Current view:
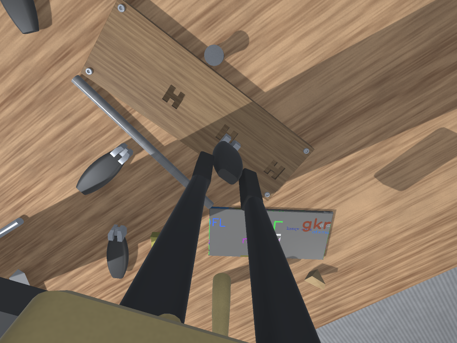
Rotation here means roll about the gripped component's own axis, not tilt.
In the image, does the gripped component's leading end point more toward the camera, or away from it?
away

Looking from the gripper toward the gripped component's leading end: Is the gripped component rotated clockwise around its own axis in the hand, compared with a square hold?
yes
